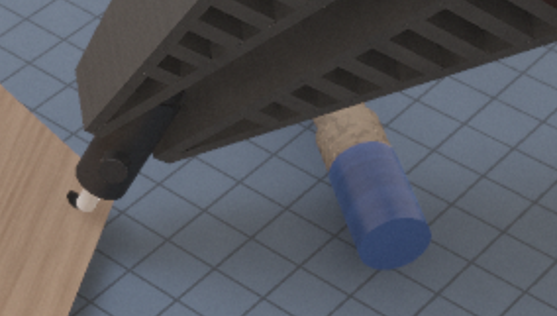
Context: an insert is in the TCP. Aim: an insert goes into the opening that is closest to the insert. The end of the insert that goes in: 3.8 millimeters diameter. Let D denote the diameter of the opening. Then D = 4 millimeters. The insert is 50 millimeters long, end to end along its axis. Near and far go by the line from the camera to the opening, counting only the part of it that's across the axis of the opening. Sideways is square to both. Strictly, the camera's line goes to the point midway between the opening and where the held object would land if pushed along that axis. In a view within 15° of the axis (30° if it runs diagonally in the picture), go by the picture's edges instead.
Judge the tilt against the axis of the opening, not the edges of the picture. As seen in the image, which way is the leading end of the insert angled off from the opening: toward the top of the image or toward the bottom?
bottom
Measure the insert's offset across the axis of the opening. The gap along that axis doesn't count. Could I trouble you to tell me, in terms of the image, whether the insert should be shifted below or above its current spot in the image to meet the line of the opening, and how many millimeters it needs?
Above, 2.0 mm
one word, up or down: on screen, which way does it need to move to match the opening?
up
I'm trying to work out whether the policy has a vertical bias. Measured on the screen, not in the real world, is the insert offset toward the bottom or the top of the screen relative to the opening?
Bottom
